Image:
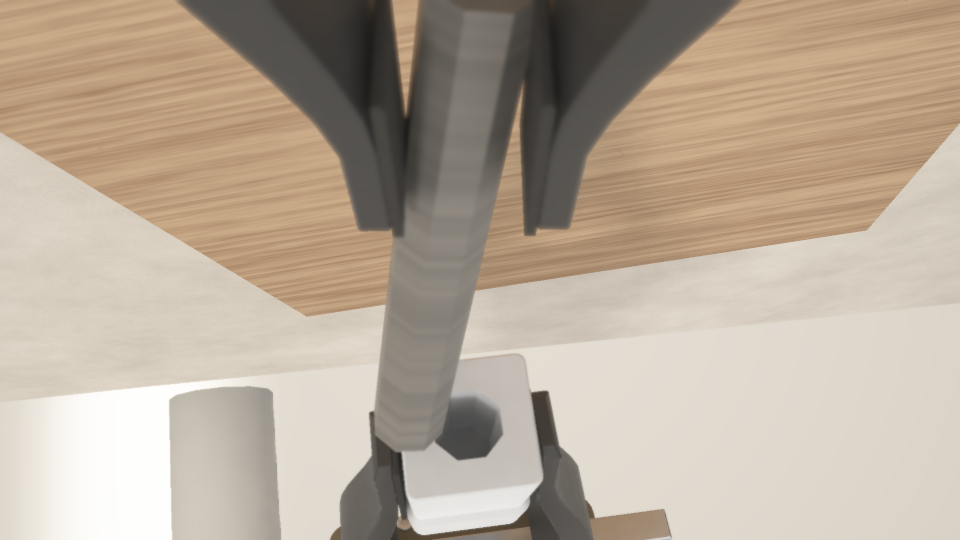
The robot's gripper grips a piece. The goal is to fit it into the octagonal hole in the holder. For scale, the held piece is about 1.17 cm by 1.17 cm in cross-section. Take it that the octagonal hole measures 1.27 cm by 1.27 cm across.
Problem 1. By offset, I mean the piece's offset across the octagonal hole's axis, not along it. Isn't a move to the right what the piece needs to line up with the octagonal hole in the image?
Yes

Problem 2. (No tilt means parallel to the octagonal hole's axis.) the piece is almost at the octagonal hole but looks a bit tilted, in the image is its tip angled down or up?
its tip is angled down.

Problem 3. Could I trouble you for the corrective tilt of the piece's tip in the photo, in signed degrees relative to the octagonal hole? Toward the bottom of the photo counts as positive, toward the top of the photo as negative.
-20°

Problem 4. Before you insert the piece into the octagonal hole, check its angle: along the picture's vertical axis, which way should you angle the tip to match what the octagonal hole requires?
Up

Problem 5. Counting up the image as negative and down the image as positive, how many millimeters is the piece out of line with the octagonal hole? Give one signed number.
+1.0 mm

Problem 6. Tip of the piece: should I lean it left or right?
Right.

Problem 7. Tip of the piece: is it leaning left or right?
Left.
